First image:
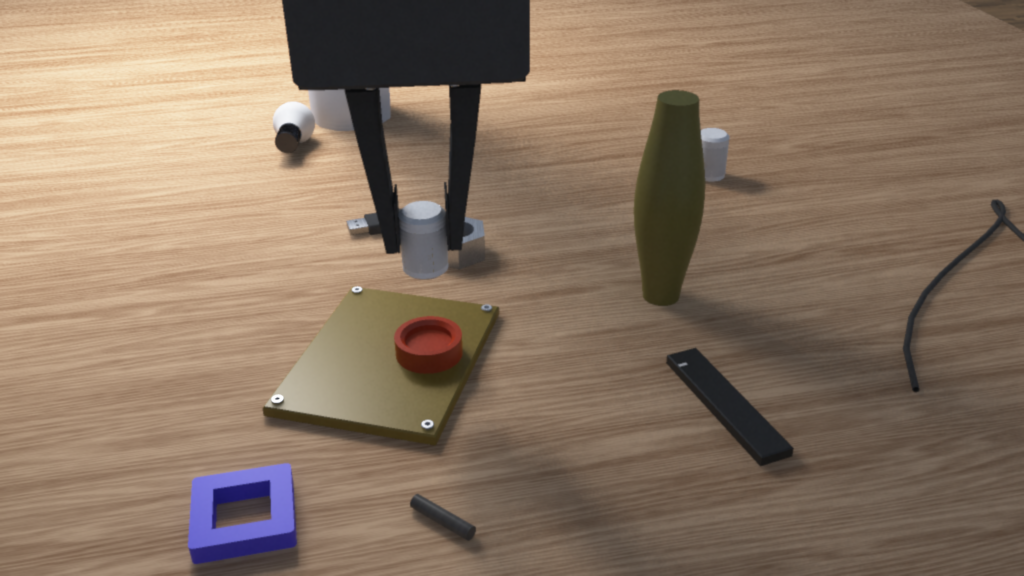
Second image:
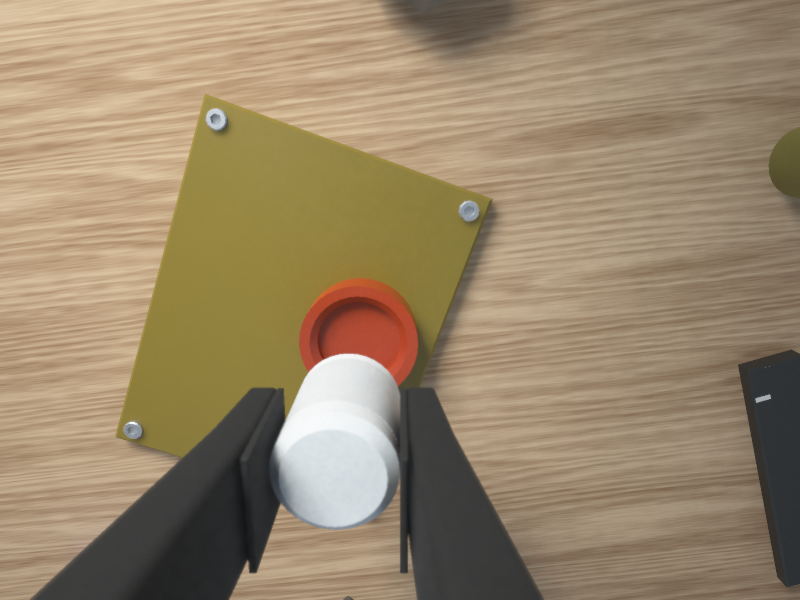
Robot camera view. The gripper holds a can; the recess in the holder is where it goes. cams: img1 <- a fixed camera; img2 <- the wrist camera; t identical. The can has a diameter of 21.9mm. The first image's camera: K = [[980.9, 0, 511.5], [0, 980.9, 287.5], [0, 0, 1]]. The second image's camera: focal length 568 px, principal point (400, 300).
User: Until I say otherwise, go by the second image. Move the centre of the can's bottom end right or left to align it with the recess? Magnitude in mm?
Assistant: left, 1 mm
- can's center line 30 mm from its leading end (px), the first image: (422, 215)
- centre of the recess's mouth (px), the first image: (428, 335)
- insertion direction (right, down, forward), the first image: [0.01, 0.84, 0.54]
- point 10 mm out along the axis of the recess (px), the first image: (426, 318)
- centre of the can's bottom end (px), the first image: (425, 270)
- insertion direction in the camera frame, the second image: [0.00, -0.23, 0.97]
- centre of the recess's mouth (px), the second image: (358, 344)
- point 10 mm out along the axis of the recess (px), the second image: (355, 355)
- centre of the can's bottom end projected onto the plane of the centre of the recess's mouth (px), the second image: (361, 344)
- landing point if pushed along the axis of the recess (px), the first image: (430, 335)
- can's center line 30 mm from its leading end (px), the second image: (335, 470)
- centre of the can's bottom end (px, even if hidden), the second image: (350, 397)
